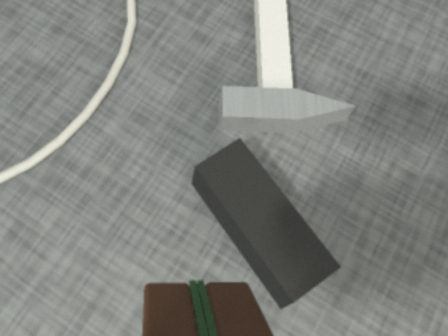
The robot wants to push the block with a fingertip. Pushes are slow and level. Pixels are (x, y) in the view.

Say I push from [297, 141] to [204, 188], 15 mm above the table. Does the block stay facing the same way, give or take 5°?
No.
